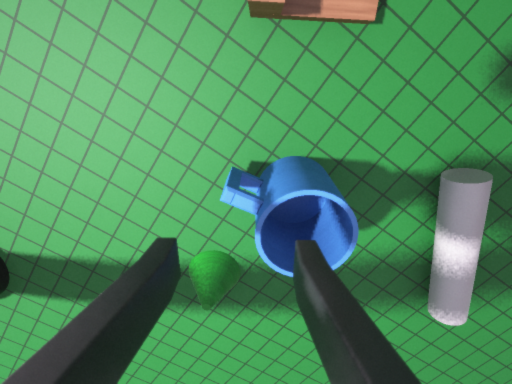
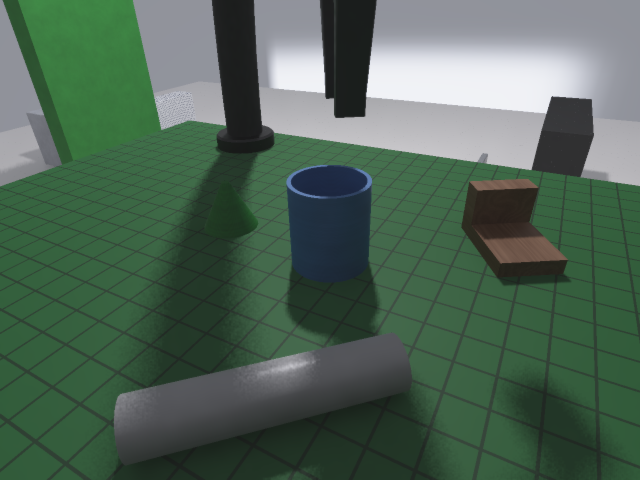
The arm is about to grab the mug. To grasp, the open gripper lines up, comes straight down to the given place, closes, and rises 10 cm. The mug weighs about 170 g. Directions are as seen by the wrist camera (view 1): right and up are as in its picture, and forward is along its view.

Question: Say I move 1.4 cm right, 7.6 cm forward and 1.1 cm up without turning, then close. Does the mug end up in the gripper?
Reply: Yes

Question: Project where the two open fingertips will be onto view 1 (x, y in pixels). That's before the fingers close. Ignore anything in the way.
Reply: [225, 218] and [298, 220]

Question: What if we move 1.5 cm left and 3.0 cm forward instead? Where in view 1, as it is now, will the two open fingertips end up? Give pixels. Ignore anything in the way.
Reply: [168, 245] and [261, 247]

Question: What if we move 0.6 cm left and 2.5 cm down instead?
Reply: [166, 308] and [281, 311]

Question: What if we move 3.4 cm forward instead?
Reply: [194, 244] and [286, 246]

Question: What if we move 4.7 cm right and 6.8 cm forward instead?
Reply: [269, 235] and [345, 236]

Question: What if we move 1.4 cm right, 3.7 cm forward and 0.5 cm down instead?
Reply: [218, 252] and [309, 253]

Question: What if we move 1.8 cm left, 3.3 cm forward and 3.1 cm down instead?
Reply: [164, 296] and [257, 298]

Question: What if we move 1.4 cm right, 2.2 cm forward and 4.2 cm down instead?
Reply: [215, 321] and [314, 323]
